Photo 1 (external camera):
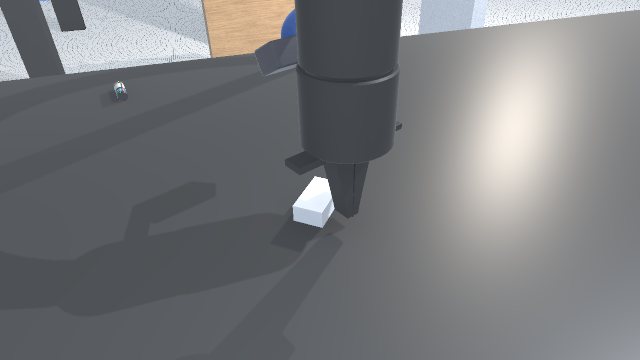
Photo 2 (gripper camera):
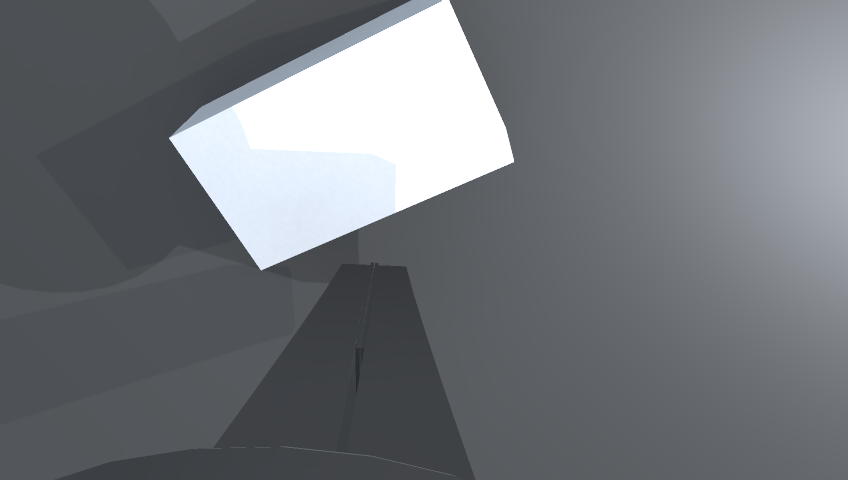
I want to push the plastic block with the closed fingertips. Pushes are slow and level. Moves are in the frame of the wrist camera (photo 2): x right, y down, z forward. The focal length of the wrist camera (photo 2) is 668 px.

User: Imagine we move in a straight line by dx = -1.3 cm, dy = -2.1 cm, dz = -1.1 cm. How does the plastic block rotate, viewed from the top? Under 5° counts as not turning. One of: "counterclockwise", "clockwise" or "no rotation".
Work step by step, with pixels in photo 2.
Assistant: The push goes from [374, 300] to [296, 191].
In photo 2, it goes mostly up.
The center of mass is at [348, 132]. Projected to the push's height, it's at [345, 140].
The push's line passes left of the center of mass.
Pushing up, left of the center of mass, turns it clockwise.
Answer: clockwise
